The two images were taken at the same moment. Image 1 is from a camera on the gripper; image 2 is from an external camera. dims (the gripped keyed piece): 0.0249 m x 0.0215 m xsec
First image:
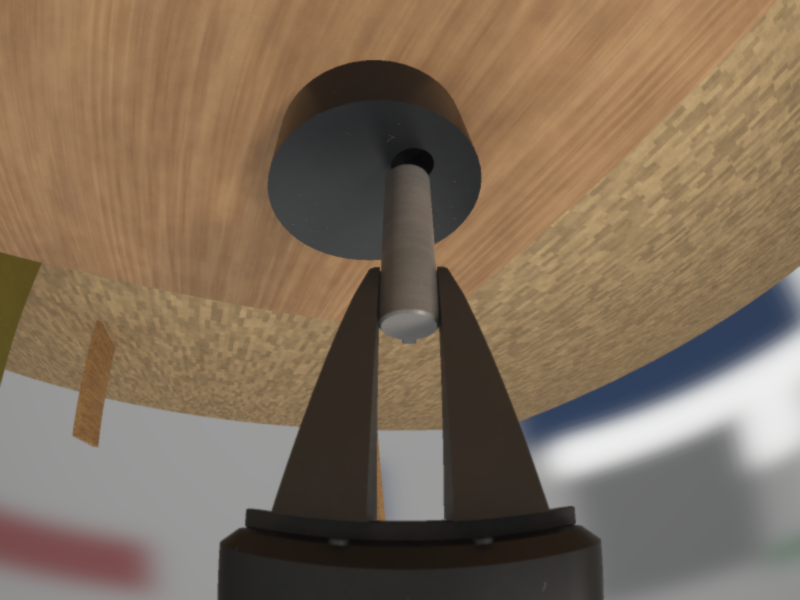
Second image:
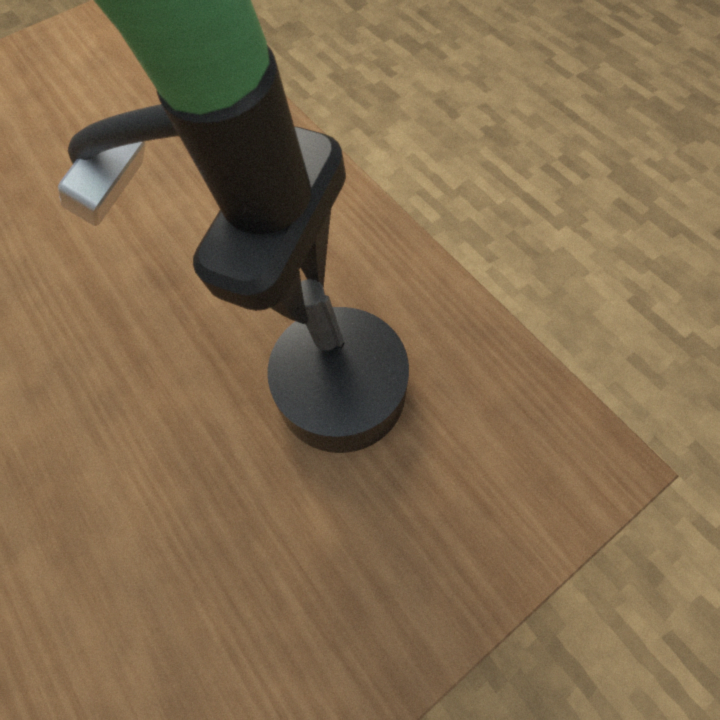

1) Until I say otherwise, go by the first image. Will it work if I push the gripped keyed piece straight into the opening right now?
No. Swing the gripped keyed piece's tail end 5° to the right and 3° away from the viewer, pivoting on its tip. Shift the gripped keyed piece 3.9 mm to the right and 1.2 mm toward the viewer. Then guide it straight in.
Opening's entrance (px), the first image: (412, 165)
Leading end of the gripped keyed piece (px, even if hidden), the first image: (407, 180)
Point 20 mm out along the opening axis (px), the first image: (417, 191)
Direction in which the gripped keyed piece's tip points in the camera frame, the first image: [0.00, -0.81, 0.58]
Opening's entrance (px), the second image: (327, 339)
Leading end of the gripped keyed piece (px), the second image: (326, 338)
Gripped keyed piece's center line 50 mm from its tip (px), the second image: (316, 311)
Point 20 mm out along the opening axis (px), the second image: (325, 328)
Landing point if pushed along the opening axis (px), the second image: (327, 344)
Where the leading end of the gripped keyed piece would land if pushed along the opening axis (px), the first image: (405, 168)
